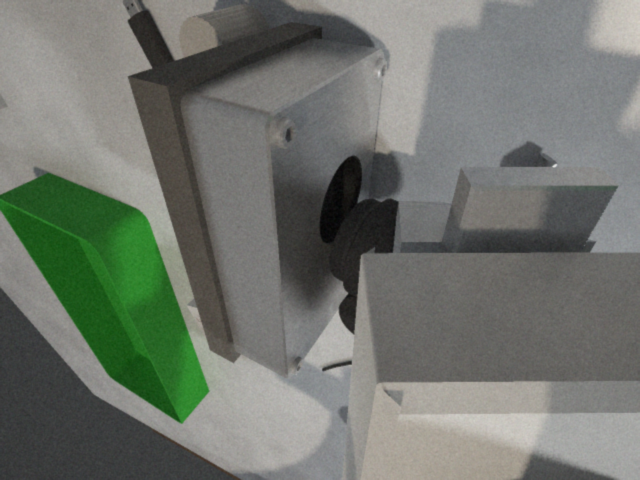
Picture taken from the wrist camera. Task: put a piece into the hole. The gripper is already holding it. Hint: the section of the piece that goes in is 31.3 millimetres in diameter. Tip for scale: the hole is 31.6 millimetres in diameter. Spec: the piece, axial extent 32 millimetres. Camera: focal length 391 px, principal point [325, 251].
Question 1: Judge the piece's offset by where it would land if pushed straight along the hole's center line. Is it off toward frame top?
No
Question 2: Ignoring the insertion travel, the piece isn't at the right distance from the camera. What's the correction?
Bring it closer to the camera.
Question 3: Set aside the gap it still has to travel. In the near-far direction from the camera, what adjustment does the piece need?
Move it nearer the camera.
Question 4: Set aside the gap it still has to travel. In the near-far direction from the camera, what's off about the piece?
It's too far from the camera.
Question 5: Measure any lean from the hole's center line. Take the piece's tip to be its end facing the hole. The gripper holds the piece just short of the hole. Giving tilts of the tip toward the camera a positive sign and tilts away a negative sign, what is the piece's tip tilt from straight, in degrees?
-3°
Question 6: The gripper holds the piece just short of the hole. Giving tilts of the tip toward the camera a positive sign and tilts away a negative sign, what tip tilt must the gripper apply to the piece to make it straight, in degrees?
+3°
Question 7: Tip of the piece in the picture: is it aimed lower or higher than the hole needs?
higher
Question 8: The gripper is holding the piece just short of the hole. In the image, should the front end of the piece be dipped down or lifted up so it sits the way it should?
down
